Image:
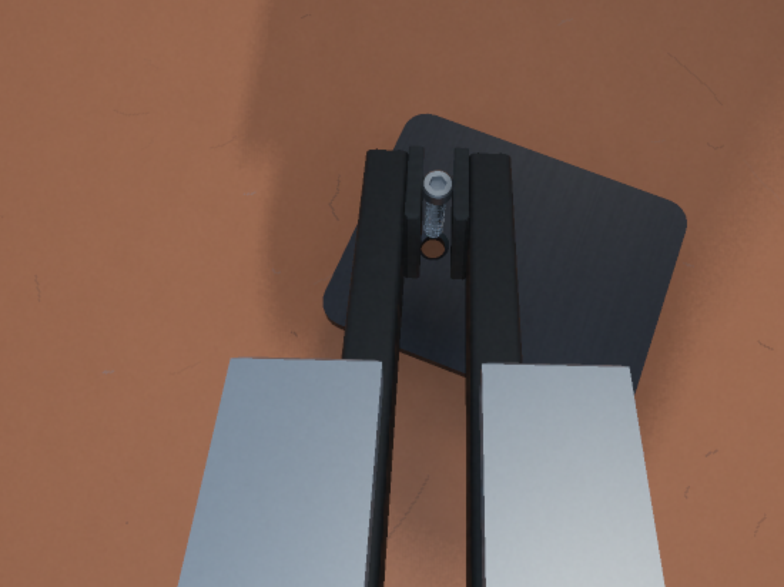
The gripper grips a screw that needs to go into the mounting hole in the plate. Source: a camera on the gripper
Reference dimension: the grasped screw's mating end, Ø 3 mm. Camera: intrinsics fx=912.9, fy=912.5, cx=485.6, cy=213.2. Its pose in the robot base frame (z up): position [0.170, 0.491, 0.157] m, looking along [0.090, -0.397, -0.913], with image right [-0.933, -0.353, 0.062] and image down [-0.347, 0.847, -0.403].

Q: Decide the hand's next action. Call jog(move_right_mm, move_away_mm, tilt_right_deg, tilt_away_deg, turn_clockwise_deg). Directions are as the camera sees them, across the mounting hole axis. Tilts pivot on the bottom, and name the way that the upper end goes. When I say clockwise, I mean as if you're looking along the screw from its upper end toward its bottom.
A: jog(0.0, 2.1, -2, -2, 0)

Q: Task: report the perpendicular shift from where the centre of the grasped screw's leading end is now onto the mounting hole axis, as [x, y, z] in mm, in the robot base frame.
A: [0.7, -2.0, 0.0]

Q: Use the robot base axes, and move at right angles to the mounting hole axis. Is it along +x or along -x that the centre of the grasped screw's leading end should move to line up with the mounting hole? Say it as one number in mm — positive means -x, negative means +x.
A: -0.7

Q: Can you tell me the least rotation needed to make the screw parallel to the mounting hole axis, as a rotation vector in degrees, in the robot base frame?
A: [-2, 1, 0]

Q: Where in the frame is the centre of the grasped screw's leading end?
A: x=433, y=229

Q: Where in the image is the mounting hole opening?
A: x=433, y=245

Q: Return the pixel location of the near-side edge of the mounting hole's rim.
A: x=432, y=256

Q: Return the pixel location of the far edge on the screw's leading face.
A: x=433, y=221

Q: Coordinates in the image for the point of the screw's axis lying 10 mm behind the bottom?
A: x=436, y=202

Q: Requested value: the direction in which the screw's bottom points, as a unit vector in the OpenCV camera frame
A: [-0.09, 0.43, 0.90]

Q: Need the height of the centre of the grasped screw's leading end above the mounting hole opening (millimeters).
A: 11.9 mm

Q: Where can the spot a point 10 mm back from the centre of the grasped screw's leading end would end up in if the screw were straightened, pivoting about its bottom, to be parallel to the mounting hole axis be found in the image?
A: x=433, y=204

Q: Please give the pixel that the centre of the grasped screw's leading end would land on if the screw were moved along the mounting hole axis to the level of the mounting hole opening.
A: x=432, y=256
